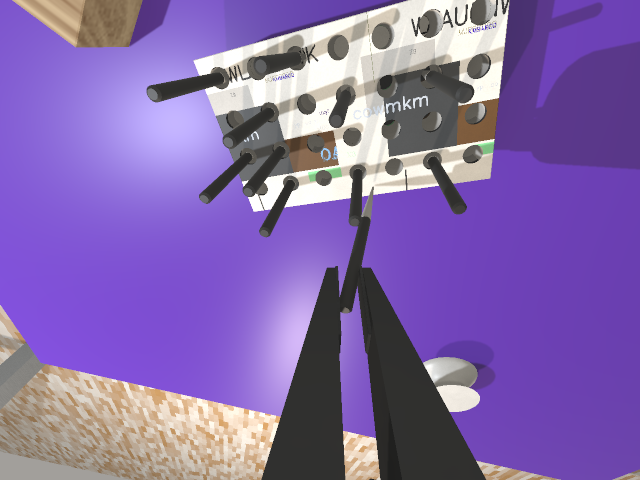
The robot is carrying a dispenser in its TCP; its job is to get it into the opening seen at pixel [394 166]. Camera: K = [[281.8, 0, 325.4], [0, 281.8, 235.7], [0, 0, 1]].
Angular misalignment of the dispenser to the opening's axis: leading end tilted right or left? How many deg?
right, 8°

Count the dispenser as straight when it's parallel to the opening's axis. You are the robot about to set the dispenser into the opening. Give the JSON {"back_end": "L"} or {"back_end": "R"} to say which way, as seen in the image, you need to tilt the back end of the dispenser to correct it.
{"back_end": "R"}

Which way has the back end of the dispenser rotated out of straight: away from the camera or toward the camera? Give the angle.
Away from the camera, 4°

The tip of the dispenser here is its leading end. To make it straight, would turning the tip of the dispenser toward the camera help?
No

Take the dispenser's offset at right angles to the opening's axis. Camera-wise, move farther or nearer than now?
Nearer

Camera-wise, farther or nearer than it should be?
Farther
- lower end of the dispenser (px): (373, 187)
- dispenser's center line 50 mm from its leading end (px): (361, 235)
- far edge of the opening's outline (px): (395, 175)
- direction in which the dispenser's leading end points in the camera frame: [0.24, -0.63, 0.74]
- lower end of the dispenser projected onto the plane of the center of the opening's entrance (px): (373, 185)
